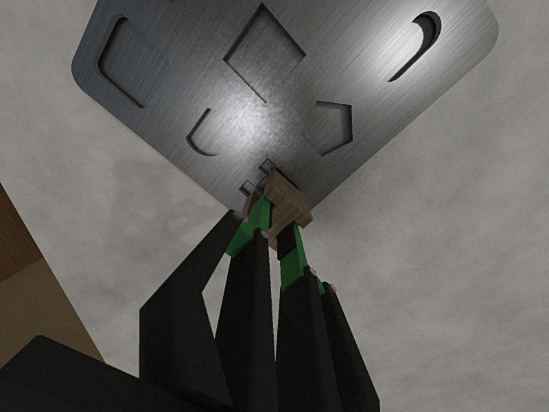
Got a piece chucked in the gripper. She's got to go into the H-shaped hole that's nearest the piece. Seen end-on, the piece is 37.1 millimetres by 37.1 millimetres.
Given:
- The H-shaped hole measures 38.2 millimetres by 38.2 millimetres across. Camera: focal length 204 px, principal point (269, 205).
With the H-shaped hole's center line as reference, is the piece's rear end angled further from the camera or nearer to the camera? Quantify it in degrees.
1° further
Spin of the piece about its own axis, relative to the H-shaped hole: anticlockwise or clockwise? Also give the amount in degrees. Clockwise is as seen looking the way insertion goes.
1° anticlockwise
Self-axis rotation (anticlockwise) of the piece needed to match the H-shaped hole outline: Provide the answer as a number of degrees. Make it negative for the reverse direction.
-1
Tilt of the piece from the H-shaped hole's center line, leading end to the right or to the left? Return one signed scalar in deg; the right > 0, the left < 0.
-1
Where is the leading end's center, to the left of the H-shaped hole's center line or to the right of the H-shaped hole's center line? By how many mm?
6.8 mm right
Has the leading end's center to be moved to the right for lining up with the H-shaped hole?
no
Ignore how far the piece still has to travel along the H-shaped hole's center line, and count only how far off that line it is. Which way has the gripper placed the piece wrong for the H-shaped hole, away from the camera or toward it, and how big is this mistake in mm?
Away from the camera, 4.9 mm.
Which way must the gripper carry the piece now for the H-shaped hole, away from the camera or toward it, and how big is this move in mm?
Toward the camera, 4.9 mm.
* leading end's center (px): (275, 196)
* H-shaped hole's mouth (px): (268, 188)
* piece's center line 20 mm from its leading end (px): (275, 205)
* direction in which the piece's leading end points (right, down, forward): [0.03, -0.41, 0.91]
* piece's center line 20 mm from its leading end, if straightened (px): (275, 205)
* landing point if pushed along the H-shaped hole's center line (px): (275, 194)
